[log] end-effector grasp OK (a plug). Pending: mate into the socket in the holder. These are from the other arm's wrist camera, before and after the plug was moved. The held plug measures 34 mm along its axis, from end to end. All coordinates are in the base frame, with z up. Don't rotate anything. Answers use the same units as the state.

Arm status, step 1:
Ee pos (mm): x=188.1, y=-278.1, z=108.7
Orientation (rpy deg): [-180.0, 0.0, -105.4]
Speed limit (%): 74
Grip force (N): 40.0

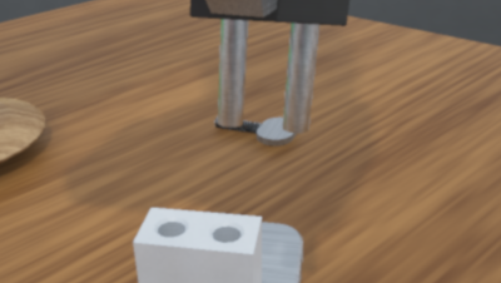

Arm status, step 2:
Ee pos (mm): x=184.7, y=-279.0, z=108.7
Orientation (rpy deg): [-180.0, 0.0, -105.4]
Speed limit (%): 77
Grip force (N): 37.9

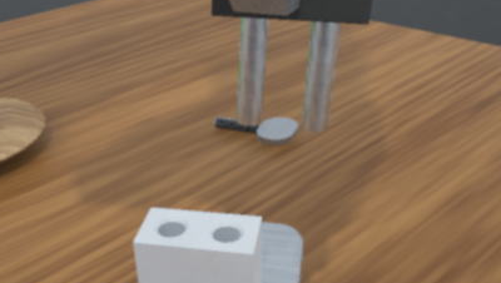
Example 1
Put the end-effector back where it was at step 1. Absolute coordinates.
x=188.1, y=-278.1, z=108.7
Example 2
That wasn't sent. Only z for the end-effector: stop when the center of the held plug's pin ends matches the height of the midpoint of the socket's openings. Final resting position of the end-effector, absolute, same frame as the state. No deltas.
x=184.7, y=-279.0, z=82.7
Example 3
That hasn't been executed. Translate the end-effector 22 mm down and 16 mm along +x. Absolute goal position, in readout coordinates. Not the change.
x=200.7, y=-279.0, z=86.7
